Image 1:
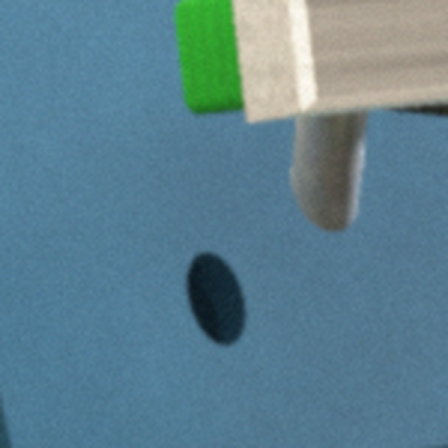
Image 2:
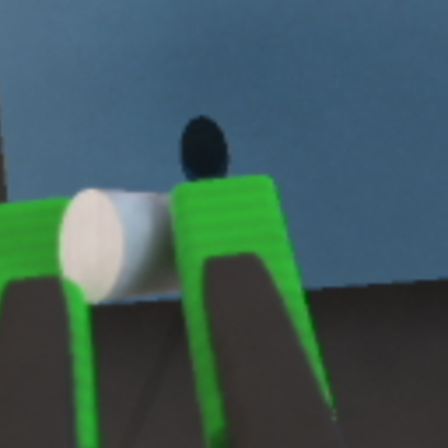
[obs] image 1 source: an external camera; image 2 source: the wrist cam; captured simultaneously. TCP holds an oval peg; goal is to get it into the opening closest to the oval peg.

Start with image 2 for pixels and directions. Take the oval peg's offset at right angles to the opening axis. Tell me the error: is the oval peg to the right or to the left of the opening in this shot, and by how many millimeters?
To the left, 1.8 millimeters
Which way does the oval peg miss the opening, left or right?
left
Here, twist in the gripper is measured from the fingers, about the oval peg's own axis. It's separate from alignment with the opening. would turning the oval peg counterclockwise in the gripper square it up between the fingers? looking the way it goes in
yes
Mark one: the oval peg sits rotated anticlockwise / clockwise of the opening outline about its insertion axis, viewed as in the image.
clockwise
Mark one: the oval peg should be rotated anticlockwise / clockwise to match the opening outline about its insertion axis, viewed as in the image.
anticlockwise
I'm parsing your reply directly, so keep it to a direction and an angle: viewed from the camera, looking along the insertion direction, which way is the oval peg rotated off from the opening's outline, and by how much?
clockwise 3°
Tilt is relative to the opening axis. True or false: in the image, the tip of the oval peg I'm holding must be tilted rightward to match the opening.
False
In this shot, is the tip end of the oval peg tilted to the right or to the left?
It's tilted to the right.
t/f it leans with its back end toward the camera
true
